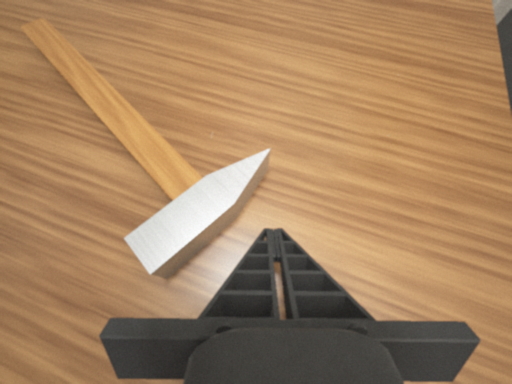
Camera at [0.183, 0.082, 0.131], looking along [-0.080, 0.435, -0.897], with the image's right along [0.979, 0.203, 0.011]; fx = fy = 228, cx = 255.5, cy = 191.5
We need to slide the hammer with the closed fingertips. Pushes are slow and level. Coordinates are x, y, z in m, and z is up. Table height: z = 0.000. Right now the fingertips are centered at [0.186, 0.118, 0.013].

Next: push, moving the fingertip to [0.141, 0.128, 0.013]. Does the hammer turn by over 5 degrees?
No.

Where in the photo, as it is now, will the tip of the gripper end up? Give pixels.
[197, 199]

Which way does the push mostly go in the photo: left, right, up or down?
left

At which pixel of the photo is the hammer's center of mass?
[183, 192]

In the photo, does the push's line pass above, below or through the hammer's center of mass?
Through it

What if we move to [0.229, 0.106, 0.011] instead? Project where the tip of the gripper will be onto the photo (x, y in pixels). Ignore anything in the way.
[351, 272]

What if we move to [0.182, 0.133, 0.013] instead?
[270, 205]

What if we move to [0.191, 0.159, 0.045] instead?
[302, 133]

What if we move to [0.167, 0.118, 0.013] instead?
[238, 224]

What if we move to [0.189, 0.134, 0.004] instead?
[281, 210]
